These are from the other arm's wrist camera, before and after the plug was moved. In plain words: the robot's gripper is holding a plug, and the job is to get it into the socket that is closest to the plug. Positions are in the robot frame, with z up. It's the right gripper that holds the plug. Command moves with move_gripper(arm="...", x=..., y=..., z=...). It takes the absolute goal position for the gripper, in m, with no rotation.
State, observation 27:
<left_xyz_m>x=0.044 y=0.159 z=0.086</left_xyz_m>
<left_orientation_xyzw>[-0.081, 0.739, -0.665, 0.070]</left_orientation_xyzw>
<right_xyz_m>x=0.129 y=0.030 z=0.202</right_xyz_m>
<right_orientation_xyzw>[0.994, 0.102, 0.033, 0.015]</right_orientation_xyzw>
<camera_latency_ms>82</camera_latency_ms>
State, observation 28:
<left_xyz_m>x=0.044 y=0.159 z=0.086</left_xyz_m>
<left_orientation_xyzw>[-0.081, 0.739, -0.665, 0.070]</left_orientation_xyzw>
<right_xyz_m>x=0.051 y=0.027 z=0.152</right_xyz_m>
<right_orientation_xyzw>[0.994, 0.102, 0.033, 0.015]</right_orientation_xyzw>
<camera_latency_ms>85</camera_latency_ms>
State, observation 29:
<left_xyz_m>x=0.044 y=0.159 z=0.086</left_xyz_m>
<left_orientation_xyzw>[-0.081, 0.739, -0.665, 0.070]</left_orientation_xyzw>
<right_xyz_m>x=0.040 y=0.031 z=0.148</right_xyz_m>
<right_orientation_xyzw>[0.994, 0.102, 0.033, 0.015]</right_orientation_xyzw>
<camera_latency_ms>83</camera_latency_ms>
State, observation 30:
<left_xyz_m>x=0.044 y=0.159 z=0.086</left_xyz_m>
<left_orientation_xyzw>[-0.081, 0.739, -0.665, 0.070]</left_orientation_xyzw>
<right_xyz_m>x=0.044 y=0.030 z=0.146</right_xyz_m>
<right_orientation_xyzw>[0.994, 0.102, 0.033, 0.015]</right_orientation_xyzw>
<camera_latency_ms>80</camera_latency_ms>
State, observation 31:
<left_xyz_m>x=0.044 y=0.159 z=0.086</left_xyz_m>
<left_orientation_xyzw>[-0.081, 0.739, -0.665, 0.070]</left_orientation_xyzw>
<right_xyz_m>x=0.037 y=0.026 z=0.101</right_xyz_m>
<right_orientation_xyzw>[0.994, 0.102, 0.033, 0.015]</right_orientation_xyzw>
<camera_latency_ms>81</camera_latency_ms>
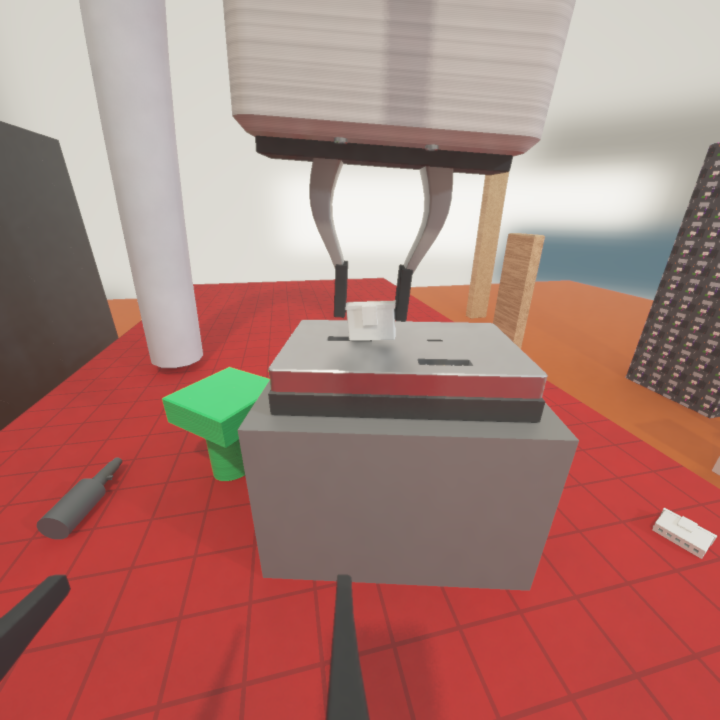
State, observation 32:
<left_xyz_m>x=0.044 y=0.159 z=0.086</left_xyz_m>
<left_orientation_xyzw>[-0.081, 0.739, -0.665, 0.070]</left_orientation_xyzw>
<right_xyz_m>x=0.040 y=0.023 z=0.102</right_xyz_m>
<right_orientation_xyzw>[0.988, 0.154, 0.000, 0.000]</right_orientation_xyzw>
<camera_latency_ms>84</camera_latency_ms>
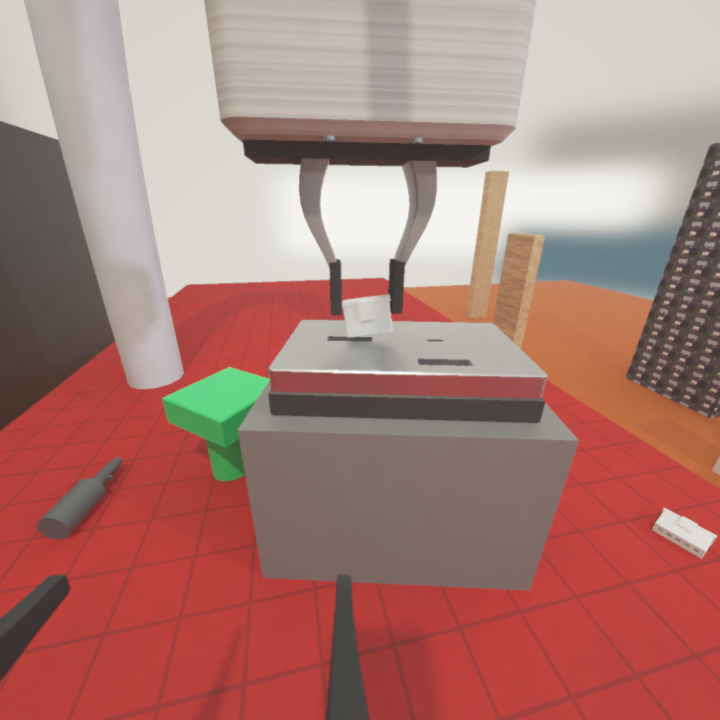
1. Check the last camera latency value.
84 ms
